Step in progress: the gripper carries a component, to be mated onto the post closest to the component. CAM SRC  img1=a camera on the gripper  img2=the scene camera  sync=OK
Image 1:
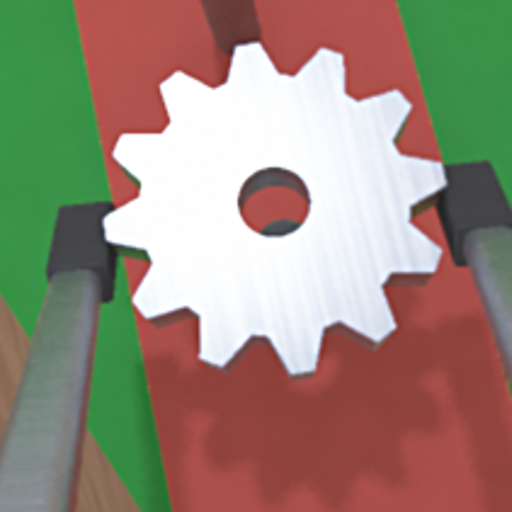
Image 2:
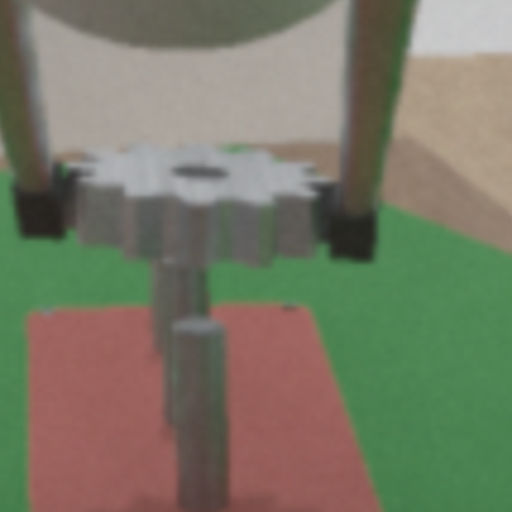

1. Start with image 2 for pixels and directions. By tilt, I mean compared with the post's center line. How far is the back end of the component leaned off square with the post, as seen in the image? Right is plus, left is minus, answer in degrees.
3°
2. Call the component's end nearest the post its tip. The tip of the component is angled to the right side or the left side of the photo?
It is angled to the left side.
